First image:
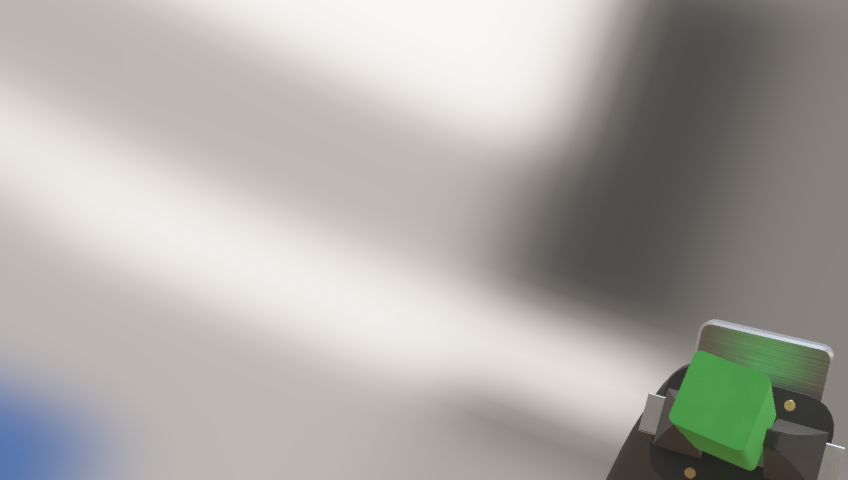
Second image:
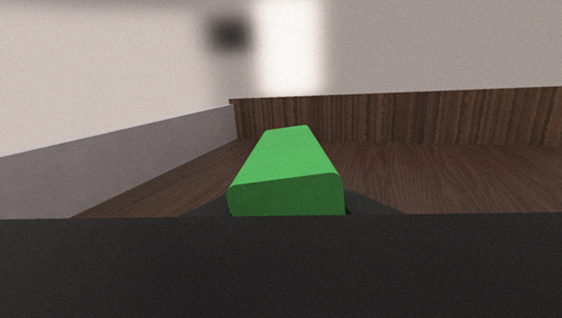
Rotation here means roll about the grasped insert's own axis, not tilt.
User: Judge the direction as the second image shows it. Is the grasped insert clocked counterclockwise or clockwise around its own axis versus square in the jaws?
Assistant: Counterclockwise

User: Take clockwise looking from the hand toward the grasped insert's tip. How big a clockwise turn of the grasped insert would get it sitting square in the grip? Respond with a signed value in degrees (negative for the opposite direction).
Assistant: 7

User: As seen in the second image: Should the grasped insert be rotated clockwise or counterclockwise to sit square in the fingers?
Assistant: Clockwise

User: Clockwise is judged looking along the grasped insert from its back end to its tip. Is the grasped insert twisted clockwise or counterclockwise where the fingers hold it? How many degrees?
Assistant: Counterclockwise, 7°
